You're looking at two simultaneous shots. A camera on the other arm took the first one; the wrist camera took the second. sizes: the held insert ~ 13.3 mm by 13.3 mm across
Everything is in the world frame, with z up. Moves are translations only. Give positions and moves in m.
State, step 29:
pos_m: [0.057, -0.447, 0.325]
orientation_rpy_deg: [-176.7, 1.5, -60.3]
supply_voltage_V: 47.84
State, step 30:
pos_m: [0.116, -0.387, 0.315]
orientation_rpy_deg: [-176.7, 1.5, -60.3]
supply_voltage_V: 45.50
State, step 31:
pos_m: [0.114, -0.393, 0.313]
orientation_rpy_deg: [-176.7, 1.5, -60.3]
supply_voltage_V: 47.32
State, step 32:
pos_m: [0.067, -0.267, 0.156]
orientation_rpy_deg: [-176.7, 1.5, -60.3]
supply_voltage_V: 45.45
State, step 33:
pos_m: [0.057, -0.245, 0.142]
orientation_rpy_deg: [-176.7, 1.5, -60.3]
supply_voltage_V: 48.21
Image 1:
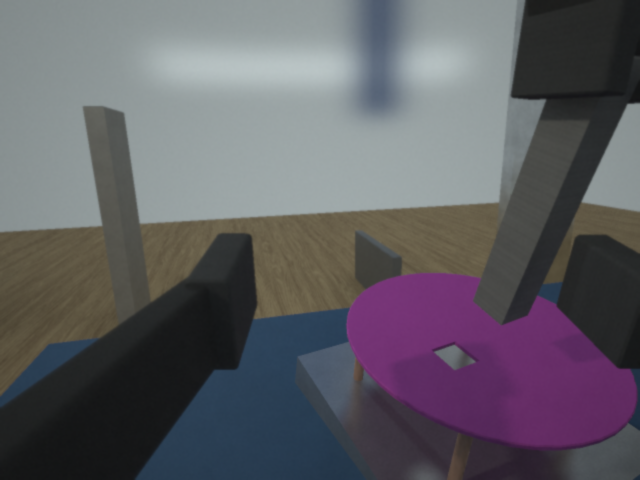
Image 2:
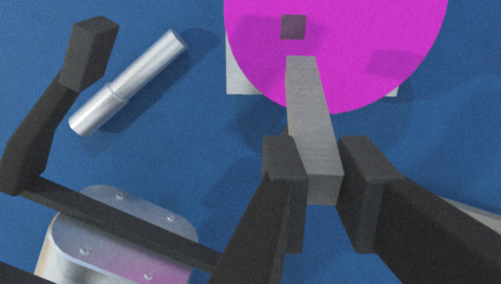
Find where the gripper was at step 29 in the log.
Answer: [0.057, -0.447, 0.325]
